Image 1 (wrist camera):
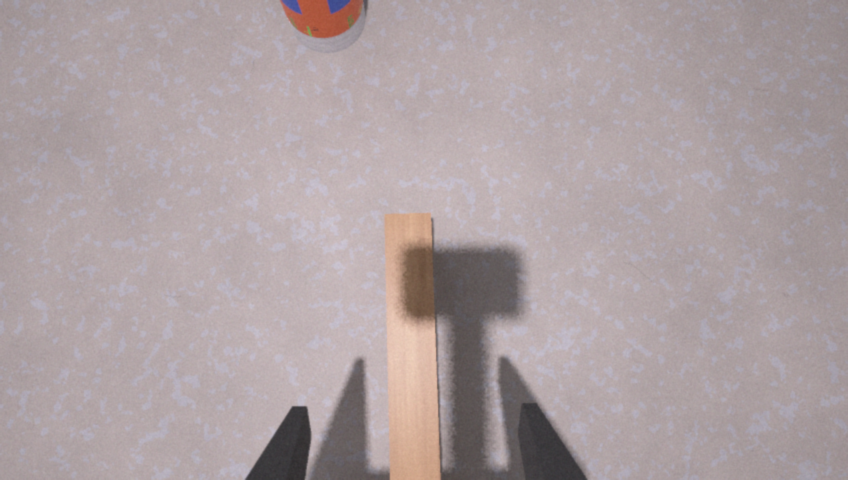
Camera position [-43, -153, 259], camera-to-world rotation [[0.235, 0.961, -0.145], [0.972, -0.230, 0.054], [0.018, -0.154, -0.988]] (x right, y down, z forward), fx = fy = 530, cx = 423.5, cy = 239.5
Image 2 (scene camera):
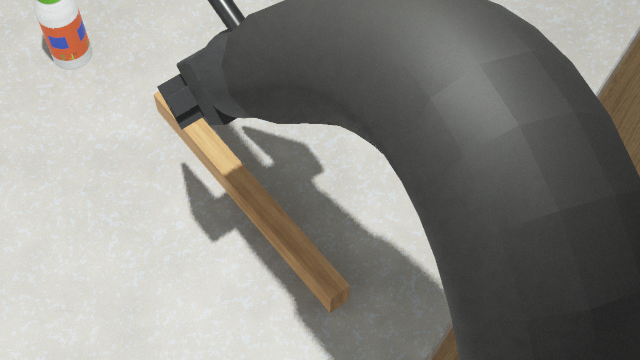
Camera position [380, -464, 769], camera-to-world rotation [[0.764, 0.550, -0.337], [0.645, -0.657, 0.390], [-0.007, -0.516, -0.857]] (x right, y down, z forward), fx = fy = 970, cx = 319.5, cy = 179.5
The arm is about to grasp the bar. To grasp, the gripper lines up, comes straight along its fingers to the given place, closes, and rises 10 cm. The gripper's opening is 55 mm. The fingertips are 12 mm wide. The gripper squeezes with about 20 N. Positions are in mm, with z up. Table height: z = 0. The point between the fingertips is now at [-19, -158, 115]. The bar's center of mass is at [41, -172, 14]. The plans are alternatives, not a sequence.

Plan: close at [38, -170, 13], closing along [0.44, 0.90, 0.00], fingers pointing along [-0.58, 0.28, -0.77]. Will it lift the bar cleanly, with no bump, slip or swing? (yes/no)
yes

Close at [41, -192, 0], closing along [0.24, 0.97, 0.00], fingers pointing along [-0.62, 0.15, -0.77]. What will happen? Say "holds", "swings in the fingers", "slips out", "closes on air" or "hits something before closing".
hits something before closing

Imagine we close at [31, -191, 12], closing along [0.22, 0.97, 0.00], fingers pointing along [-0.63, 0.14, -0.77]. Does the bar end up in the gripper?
No

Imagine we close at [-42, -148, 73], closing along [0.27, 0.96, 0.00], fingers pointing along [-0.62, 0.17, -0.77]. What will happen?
The fingers miss it, and close on air.

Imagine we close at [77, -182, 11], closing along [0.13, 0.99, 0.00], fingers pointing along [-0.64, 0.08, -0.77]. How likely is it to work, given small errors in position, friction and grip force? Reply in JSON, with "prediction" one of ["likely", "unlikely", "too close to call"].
{"prediction": "likely"}
